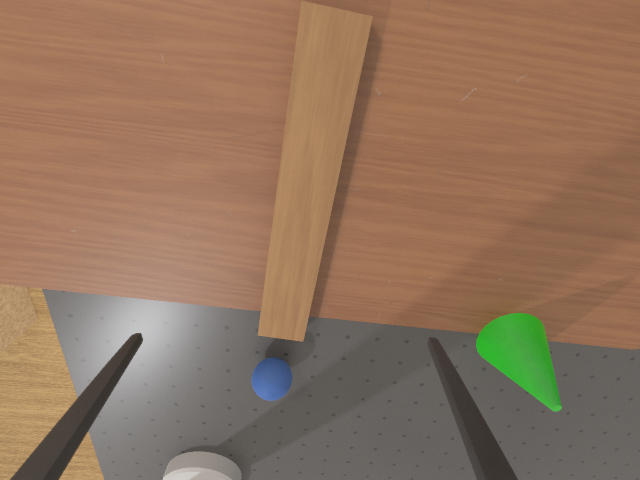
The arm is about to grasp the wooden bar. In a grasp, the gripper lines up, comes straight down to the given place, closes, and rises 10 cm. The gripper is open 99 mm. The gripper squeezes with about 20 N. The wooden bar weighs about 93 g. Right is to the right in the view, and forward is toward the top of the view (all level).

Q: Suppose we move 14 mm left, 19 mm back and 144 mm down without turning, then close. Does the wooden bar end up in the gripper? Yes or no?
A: Yes

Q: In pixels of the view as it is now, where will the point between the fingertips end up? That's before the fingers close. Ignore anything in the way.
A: (284, 218)
